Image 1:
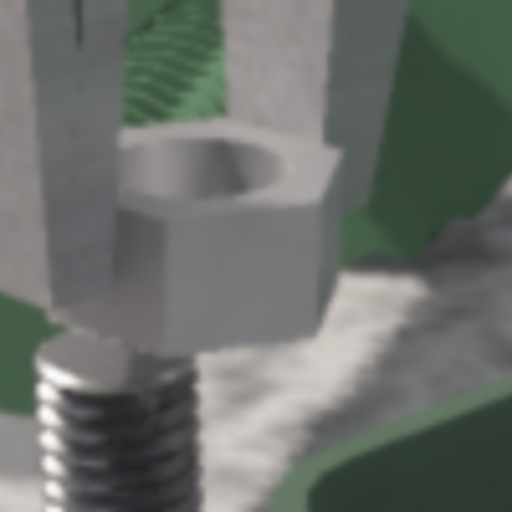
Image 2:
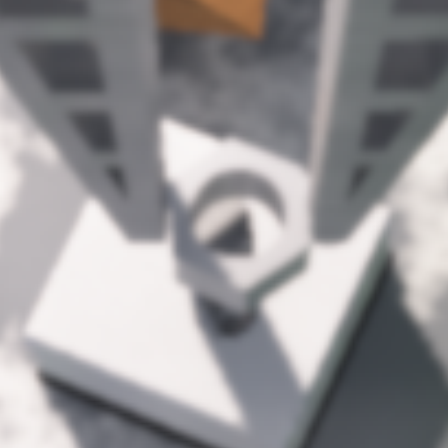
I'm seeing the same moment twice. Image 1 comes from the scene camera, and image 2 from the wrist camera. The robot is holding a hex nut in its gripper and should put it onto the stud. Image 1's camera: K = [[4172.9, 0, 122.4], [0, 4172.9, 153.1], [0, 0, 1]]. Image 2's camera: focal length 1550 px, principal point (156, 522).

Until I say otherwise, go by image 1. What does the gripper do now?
Shift the hex nut 4.7 mm left. Then slide it straight on.
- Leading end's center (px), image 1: (194, 303)
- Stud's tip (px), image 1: (116, 351)
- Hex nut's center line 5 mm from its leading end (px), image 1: (194, 223)
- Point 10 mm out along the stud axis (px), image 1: (110, 195)
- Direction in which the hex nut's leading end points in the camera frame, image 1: [0.00, 0.95, 0.32]
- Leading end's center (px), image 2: (237, 241)
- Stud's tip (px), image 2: (213, 224)
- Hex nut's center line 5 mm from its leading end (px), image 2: (238, 224)
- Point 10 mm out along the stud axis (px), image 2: (208, 190)
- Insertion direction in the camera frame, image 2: [0.09, 0.20, 0.97]
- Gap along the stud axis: 3.1 mm
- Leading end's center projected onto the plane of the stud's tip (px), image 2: (238, 250)
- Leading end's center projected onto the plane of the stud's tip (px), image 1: (196, 351)
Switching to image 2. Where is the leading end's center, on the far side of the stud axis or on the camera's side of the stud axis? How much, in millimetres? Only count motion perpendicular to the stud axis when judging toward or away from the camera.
Camera's side, 3.9 mm
